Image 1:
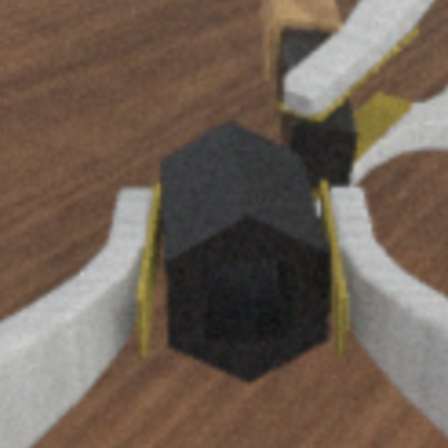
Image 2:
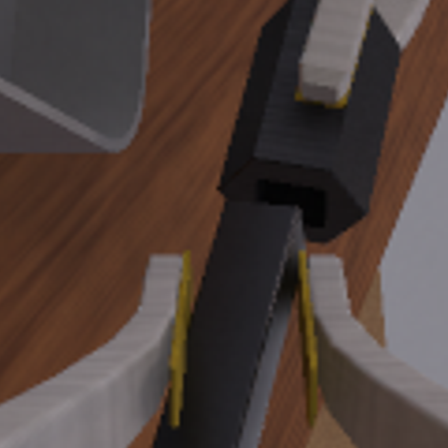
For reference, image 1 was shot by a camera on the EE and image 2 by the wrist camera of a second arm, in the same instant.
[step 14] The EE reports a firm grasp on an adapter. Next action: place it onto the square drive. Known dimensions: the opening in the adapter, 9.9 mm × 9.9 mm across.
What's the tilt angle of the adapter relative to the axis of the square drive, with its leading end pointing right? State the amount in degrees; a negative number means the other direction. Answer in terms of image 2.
1
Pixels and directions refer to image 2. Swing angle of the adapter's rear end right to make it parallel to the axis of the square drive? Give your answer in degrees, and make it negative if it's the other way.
1
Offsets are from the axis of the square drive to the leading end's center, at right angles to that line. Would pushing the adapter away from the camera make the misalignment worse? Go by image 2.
Yes
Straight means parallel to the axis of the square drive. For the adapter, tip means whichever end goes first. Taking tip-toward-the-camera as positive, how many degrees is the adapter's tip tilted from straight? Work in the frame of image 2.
-4 degrees
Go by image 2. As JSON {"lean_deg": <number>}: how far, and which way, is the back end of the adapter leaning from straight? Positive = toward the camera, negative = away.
{"lean_deg": 4}
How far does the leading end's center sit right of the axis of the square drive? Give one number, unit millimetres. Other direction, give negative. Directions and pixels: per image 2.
2.4
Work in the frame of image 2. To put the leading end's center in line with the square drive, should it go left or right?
Left
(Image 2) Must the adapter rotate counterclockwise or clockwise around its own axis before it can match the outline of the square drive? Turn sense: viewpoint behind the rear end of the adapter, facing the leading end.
Clockwise
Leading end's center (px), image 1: (230, 194)
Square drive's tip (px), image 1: (321, 159)
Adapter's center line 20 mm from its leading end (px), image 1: (242, 260)
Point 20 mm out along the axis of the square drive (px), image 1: (331, 215)
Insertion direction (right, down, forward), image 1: [0.00, -0.43, 0.90]
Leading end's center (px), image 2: (291, 204)
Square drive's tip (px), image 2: (265, 227)
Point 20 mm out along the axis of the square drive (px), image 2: (298, 109)
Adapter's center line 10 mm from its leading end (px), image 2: (305, 146)
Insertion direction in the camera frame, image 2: [-0.23, 0.81, -0.53]
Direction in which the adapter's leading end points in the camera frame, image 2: [-0.22, 0.85, -0.47]
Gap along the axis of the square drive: 14.2 mm
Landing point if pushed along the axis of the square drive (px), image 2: (269, 287)
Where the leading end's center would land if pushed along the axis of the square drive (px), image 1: (231, 155)
